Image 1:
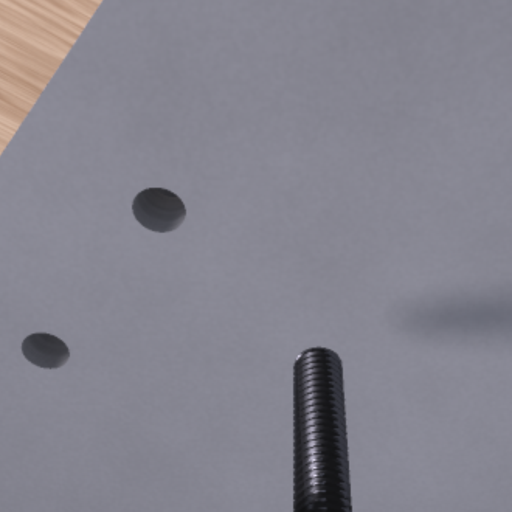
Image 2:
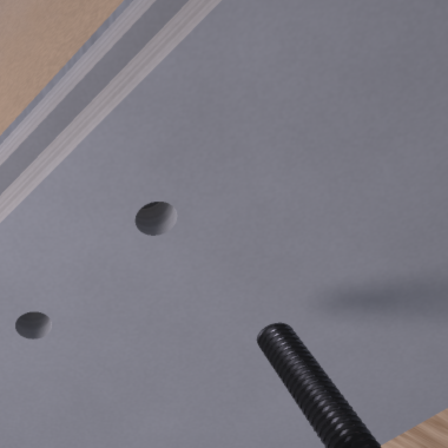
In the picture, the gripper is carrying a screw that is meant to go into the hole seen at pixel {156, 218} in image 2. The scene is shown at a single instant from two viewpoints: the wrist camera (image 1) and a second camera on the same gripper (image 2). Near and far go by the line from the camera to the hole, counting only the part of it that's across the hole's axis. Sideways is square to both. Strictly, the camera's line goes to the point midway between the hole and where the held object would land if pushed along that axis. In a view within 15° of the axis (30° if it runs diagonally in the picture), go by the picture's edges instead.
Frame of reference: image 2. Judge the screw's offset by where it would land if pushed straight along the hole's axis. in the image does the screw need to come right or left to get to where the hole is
left
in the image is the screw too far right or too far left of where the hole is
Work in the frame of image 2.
too far right
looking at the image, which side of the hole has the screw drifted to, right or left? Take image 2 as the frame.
right
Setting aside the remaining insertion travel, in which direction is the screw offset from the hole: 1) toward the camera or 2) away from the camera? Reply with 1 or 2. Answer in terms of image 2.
2
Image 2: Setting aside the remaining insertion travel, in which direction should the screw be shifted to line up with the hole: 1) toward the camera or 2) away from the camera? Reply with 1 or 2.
1
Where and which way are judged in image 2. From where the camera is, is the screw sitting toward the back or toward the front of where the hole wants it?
back
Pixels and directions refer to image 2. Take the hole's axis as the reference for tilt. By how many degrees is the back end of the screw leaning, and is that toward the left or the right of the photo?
4°, toward the right.
